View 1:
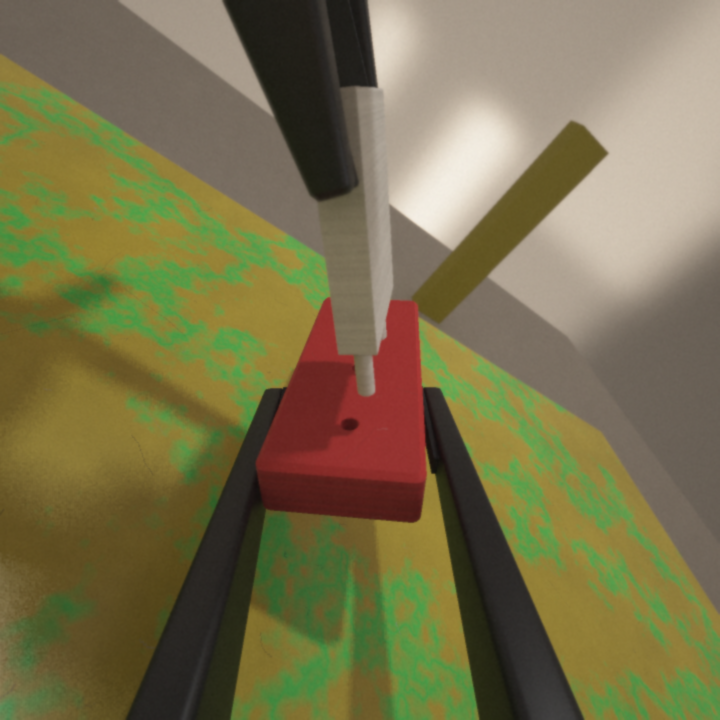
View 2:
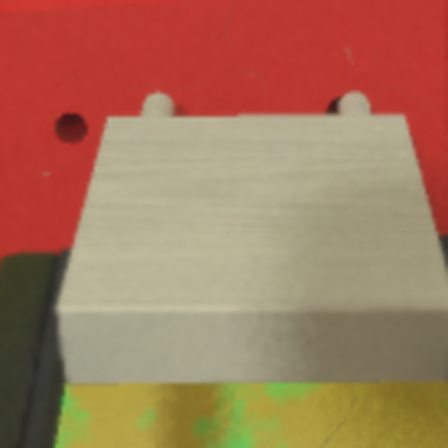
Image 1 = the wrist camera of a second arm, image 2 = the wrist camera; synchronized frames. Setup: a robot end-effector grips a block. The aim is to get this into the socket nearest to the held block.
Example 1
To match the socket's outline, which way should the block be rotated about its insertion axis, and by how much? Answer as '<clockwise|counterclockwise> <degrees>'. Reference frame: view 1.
counterclockwise 4
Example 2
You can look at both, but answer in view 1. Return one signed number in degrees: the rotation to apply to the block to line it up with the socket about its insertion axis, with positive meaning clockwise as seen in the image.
-4
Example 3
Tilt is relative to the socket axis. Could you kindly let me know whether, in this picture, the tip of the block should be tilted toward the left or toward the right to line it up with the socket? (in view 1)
The tip should be tilted toward the left.
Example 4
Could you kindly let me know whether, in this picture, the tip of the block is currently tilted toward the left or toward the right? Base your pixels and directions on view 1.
The tip is tilted toward the right.
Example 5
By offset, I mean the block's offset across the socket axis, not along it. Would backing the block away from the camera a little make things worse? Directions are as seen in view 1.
No
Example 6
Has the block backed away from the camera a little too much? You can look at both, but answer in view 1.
No
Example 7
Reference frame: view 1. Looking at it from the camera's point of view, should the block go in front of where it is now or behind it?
behind
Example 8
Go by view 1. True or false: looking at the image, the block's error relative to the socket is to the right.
True
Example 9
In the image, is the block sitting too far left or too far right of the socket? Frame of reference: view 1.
Right
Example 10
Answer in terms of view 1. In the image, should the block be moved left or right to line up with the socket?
Left
